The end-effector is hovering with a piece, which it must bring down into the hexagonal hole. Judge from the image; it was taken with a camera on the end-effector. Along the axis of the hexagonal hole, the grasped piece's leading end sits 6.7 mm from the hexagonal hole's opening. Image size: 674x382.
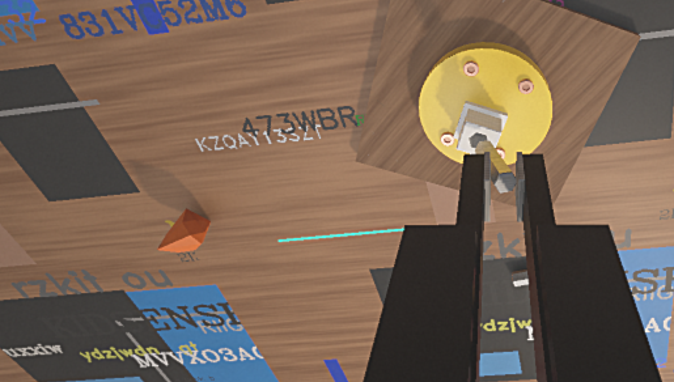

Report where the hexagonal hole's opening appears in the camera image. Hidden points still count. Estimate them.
[478, 141]

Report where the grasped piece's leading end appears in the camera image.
[484, 149]

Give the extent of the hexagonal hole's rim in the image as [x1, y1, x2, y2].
[468, 132, 488, 149]

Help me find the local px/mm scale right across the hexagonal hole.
2.5

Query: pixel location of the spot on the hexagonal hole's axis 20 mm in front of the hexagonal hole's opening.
[475, 169]

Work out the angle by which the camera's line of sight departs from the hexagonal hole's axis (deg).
31°

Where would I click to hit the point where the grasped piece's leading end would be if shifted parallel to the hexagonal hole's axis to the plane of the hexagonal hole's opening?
[485, 140]

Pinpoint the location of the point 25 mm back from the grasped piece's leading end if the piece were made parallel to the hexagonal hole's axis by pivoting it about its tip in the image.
[481, 188]

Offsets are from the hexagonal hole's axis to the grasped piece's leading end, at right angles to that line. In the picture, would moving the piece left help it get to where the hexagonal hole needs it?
Yes

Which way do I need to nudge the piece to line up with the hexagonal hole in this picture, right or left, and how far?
Left, 2.6 mm

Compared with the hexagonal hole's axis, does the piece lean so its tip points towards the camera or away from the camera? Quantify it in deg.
away, 11°

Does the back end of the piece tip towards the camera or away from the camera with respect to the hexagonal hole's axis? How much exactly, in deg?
towards, 11°

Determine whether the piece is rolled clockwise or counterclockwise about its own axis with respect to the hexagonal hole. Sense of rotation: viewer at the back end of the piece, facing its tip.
counterclockwise

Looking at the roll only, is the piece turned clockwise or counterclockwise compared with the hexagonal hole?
counterclockwise

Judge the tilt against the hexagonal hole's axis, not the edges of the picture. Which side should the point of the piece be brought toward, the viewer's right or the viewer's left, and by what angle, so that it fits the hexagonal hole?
The viewer's right, 15°
